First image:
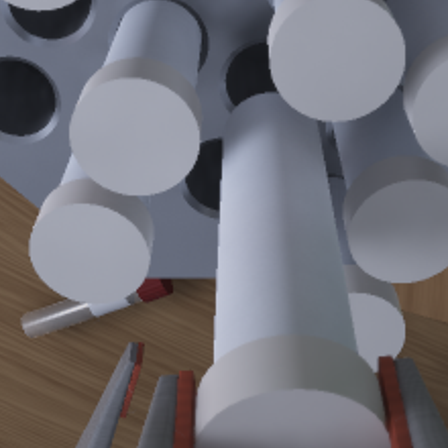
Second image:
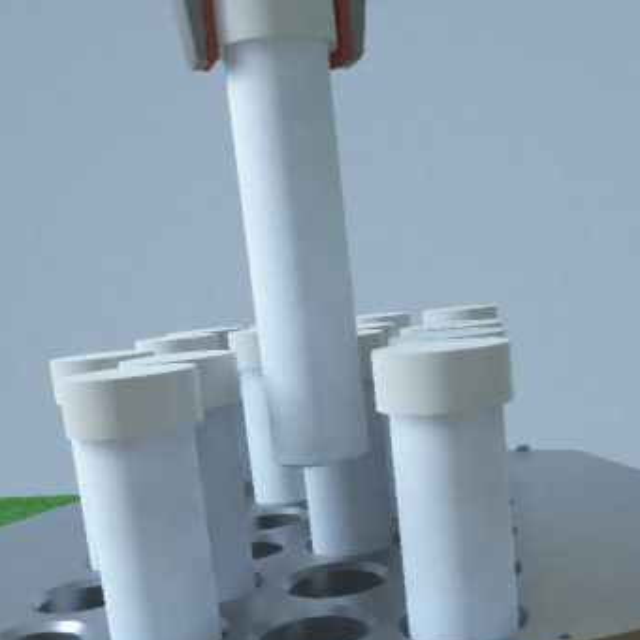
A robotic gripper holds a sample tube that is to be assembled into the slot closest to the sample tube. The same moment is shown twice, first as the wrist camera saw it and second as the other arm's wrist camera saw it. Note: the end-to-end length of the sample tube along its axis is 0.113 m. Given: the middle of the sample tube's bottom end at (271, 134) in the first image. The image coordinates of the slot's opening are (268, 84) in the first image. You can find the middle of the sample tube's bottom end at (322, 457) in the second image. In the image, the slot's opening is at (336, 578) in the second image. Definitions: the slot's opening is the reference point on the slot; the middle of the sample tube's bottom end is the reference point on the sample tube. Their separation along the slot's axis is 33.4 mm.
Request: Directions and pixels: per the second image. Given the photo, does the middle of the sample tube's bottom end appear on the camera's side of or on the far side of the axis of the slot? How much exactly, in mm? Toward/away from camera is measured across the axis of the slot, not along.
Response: 0 mm
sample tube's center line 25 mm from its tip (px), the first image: (274, 180)
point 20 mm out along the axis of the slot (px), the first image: (270, 112)
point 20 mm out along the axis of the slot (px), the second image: (328, 506)
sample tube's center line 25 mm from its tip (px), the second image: (311, 363)
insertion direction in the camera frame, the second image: [0.09, 0.98, 0.19]
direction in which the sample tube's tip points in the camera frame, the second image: [0.09, 0.98, 0.19]
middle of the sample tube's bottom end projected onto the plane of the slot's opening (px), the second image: (335, 579)
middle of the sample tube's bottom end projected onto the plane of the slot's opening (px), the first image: (267, 85)
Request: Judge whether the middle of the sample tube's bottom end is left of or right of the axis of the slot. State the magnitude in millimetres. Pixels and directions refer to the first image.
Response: 0 mm
